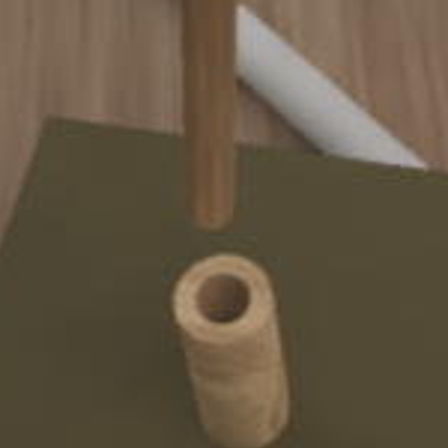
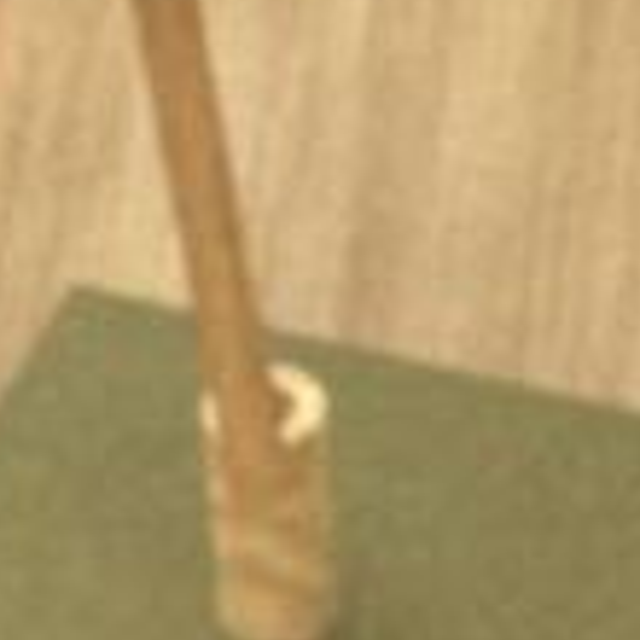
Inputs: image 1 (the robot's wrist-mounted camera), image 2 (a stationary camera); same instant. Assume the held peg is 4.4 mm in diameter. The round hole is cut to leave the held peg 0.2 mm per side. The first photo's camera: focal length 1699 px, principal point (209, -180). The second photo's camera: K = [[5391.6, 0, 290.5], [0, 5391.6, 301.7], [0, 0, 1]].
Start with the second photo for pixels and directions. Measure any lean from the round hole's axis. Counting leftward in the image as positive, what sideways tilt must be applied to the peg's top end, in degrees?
-6°
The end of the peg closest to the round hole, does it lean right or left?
It leans right.
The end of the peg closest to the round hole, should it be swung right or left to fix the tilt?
It should be swung left.
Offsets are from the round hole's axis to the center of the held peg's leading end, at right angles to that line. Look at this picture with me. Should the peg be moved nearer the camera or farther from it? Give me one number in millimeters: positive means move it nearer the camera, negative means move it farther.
-8.9 mm
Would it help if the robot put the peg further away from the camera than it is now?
Yes
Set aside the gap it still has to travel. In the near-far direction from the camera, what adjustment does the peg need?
Move it farther from the camera.
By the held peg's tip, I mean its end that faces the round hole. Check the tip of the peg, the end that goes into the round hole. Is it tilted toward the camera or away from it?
Toward the camera
